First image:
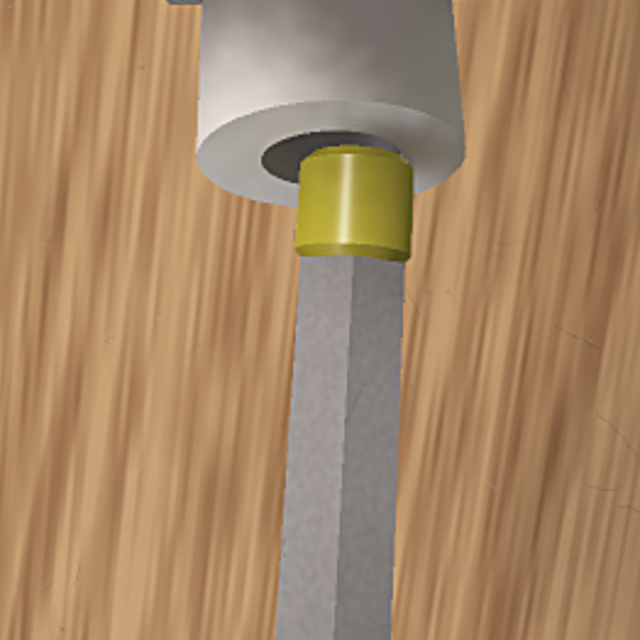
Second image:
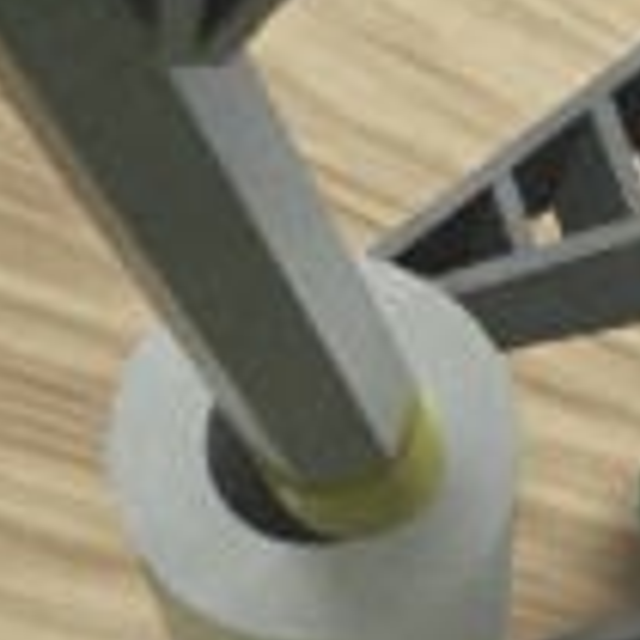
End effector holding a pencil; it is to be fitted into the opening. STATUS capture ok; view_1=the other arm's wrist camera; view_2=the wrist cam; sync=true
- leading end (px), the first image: (357, 158)
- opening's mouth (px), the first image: (331, 160)
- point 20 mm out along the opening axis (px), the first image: (337, 373)
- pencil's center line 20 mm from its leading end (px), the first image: (346, 381)
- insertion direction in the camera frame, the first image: [-0.02, -0.89, 0.45]
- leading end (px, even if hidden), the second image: (361, 463)
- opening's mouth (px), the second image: (312, 442)
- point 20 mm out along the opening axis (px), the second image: (295, 328)
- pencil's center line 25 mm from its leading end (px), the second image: (265, 304)
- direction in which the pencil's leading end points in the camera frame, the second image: [0.35, 0.36, 0.86]
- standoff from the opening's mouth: 0.9 mm
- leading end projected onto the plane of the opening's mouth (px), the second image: (362, 467)
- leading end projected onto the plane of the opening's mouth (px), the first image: (357, 149)
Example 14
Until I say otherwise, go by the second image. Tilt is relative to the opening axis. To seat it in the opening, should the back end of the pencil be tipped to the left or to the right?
right
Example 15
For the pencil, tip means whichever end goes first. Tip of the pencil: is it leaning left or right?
Right.
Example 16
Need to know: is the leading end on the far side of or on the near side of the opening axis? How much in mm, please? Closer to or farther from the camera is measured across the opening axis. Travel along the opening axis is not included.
near side, 2.0 mm
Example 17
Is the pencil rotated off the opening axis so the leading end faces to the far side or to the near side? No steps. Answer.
near side
